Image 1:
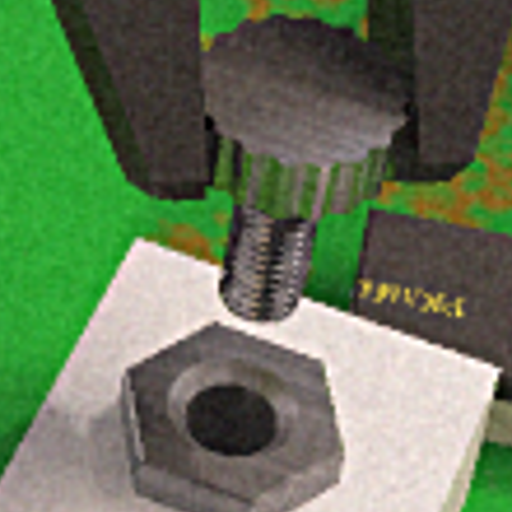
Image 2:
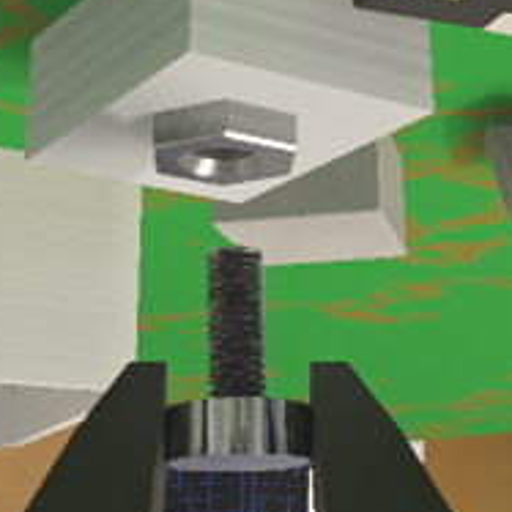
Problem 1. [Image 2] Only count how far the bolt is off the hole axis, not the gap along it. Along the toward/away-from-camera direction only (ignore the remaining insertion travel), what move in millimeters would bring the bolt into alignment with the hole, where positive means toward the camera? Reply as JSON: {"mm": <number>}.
{"mm": -2}
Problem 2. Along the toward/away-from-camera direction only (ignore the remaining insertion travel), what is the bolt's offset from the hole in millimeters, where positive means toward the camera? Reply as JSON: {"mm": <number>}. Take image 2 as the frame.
{"mm": 2}
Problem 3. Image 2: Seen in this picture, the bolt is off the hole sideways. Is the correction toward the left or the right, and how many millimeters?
Toward the left, 2 mm
